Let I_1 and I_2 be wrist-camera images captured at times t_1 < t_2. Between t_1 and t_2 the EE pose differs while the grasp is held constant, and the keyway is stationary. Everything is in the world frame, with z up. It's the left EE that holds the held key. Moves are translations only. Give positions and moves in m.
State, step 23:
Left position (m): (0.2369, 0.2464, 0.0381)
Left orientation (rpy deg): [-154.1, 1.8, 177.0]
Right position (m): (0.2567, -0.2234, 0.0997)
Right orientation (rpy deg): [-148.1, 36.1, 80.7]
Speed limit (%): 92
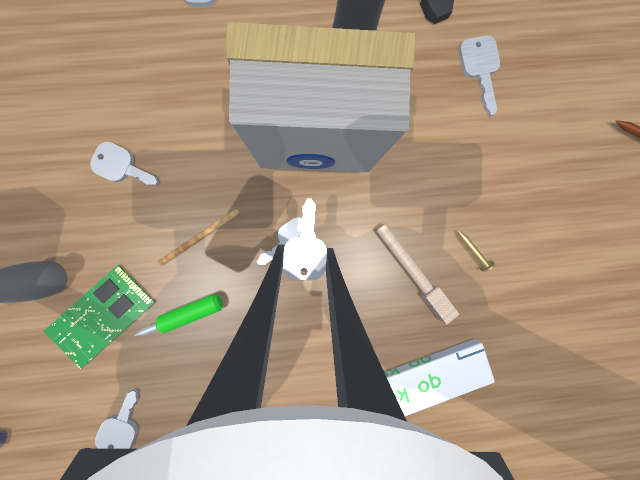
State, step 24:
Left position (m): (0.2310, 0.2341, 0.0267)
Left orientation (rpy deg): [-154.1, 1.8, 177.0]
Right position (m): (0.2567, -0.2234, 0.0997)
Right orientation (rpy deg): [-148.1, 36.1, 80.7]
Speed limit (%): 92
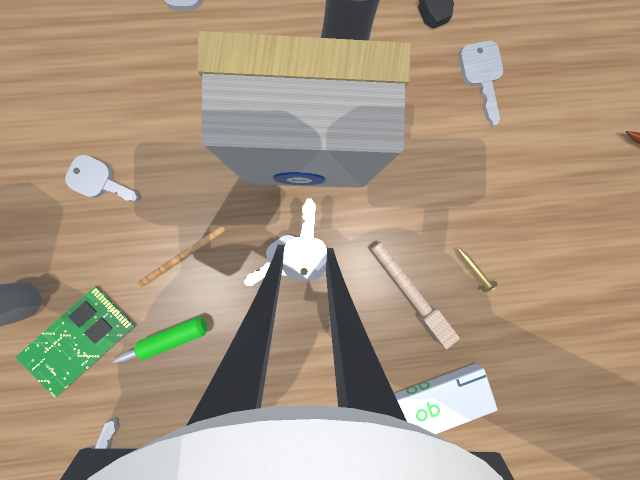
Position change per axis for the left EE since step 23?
(-0.0059, -0.0123, -0.0114)
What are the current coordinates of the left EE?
(0.2310, 0.2341, 0.0267)
